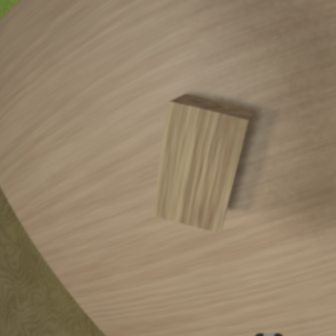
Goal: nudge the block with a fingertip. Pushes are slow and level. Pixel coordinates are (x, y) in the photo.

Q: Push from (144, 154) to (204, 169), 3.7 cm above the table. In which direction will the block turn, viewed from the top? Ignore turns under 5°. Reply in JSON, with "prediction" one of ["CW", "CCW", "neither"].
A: {"prediction": "neither"}
